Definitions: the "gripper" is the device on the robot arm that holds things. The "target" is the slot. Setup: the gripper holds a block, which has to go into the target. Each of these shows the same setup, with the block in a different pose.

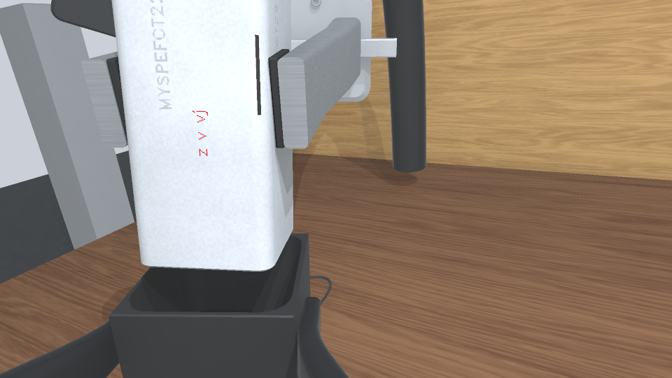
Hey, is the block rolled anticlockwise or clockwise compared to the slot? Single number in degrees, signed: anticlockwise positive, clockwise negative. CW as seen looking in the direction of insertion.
-3
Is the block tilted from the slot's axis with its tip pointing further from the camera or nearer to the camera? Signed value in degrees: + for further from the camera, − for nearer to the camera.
-5
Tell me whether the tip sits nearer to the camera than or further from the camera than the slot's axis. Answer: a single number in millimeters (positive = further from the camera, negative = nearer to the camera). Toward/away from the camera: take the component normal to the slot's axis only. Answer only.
3.3
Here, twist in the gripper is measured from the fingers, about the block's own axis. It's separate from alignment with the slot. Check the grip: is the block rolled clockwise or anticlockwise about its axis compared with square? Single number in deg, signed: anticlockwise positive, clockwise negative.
0
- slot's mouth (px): (226, 266)
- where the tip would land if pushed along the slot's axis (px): (227, 261)

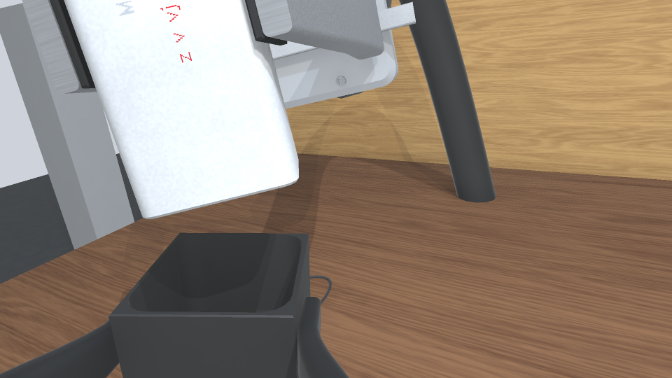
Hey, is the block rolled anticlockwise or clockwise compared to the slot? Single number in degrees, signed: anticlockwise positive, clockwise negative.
7
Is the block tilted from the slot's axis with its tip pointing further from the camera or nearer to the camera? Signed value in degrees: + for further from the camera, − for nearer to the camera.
-9
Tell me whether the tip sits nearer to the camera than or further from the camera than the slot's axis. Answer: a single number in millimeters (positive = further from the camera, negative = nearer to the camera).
-6.9
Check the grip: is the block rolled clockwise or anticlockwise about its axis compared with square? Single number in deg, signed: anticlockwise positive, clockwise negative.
16
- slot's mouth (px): (226, 266)
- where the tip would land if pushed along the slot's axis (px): (240, 276)

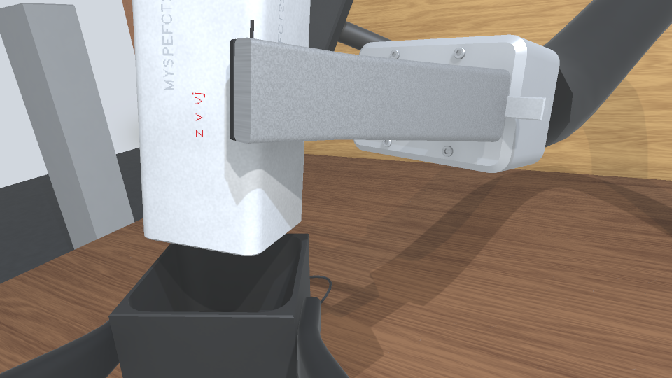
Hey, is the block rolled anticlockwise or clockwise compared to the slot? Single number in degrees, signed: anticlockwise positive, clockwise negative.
-15
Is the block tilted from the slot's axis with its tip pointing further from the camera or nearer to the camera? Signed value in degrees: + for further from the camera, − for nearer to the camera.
-6
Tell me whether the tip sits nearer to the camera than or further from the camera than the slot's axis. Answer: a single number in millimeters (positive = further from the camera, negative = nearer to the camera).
7.6
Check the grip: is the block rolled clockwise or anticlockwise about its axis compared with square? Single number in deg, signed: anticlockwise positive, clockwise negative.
28
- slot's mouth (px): (226, 266)
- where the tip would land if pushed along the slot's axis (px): (232, 253)

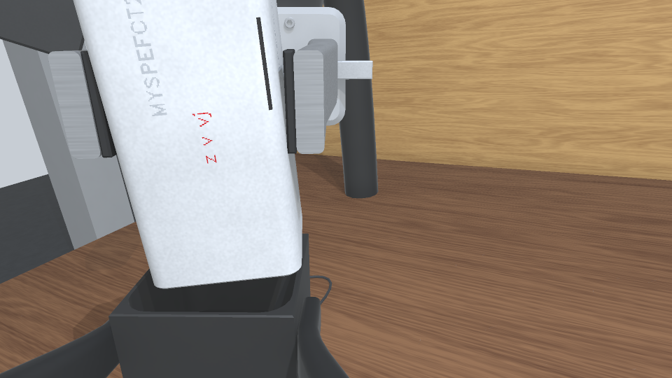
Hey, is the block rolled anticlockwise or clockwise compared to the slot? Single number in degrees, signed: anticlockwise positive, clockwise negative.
5
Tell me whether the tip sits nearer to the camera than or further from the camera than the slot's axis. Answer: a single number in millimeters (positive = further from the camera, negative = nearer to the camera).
-6.2
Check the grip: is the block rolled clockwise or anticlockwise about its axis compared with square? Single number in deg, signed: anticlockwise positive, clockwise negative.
0
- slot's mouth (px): (226, 266)
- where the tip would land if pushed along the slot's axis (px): (240, 275)

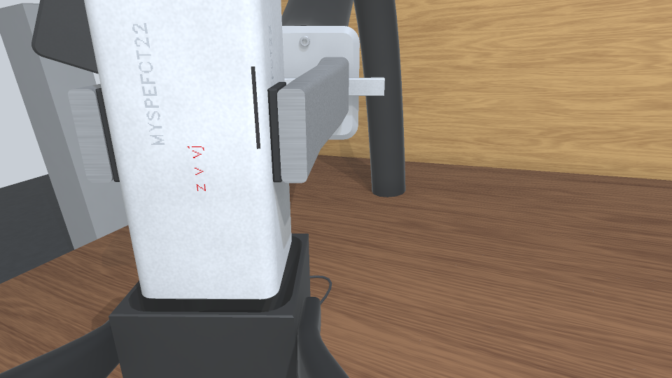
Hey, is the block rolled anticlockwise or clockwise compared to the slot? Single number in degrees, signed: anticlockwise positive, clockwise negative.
0
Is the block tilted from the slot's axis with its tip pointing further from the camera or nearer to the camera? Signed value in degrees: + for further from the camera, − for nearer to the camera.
0
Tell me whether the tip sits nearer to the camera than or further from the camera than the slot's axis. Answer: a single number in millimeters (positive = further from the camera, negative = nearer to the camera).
0.0
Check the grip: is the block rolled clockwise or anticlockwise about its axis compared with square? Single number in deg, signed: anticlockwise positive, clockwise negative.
0
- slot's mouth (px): (226, 266)
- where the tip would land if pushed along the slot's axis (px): (226, 266)
